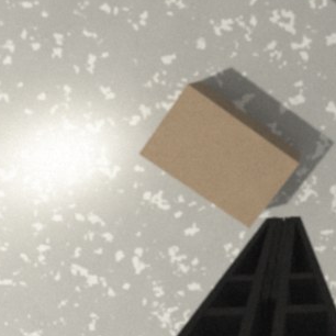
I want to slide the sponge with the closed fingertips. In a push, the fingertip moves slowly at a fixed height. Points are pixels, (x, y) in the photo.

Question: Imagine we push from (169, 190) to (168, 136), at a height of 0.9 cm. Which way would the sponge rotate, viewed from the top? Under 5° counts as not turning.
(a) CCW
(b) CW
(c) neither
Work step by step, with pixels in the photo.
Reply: In the photo, it goes mostly up.
The center of mass is at (224, 153).
The push's line passes left of the center of mass.
Pushing up, left of the center of mass, turns it clockwise.
Answer: b
